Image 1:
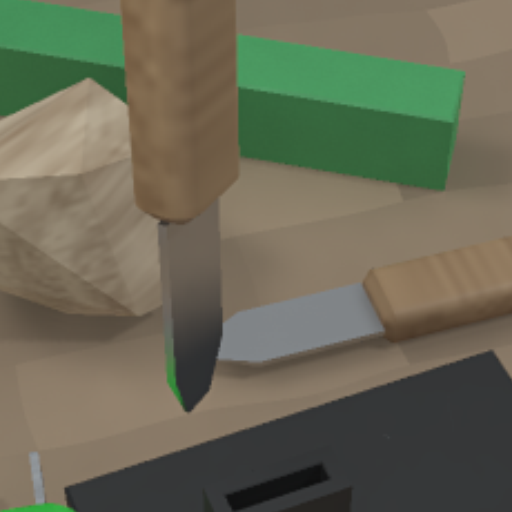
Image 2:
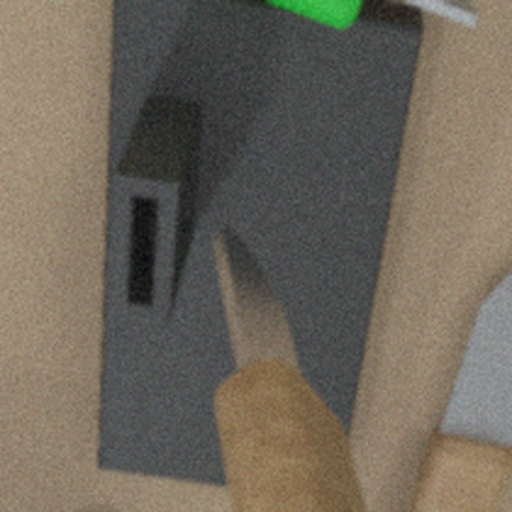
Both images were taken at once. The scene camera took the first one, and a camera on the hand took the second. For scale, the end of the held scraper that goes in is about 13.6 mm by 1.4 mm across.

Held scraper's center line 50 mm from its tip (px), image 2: (301, 507)
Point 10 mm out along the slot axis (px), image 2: (131, 287)
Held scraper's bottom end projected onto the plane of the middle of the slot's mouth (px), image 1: (199, 434)

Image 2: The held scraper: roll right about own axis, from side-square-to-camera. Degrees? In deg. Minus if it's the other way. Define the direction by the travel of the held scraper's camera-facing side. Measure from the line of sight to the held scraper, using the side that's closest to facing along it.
-23.2
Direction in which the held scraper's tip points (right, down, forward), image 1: [-0.02, 0.78, 0.63]
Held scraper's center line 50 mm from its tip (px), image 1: (183, 88)

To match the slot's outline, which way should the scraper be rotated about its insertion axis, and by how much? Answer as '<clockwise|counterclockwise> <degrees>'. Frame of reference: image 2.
clockwise 40.3

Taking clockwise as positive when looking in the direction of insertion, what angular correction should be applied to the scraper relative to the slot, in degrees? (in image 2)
40.3°
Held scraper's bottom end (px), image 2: (241, 243)

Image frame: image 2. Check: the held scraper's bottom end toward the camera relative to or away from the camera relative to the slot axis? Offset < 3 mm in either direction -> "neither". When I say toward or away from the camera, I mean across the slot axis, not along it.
Toward

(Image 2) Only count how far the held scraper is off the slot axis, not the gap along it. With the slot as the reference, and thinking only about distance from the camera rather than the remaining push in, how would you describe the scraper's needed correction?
Further from the camera

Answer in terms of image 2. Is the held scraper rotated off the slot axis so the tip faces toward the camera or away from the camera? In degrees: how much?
Toward, 2.4 deg

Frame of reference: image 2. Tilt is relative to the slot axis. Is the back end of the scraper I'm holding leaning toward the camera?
No.
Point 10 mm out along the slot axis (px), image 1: (278, 445)
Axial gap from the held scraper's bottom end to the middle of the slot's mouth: 8.2 mm
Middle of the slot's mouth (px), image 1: (277, 486)
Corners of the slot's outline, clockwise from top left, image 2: (133, 196), (157, 200), (151, 307), (128, 303)
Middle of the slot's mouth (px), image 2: (142, 253)
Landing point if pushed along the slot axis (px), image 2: (247, 217)

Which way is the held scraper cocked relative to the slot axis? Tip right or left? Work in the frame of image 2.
Left

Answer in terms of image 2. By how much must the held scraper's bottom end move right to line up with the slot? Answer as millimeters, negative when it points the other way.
-11.8

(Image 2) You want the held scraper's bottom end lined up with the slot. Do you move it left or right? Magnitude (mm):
Left, 11.8 mm
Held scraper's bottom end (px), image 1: (197, 401)
